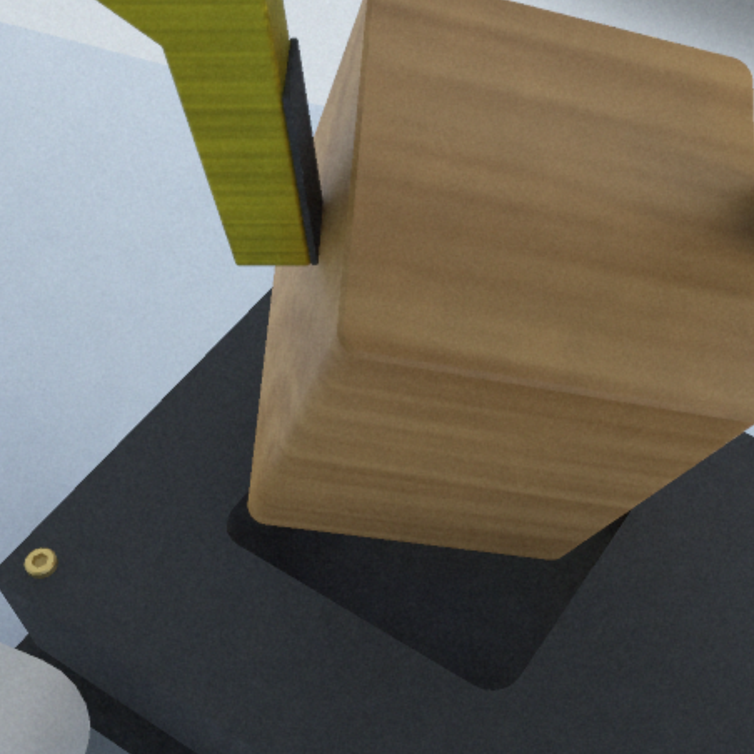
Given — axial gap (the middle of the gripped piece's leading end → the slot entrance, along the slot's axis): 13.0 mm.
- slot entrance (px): (450, 485)
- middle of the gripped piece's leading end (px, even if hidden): (420, 391)
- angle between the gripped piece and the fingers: 23°
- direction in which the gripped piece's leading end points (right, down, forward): [-0.32, 0.35, 0.88]
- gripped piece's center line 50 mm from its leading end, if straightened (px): (400, 145)
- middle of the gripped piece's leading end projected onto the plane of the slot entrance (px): (424, 439)

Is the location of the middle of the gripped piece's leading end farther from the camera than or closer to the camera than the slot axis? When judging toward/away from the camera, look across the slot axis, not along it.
farther

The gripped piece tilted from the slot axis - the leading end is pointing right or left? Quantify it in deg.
left, 17°

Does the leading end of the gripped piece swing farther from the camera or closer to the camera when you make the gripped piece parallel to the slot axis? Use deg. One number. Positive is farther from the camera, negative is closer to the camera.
-16

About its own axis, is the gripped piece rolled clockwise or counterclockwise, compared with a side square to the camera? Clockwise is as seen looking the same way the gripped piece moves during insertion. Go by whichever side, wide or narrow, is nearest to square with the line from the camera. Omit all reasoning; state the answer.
counterclockwise

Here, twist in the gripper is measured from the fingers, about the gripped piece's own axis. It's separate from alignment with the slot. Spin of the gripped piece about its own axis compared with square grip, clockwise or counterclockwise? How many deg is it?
clockwise, 2°

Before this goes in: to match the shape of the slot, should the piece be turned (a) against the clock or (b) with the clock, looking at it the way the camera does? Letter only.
b

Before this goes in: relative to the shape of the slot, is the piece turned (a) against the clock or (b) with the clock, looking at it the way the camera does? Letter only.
a
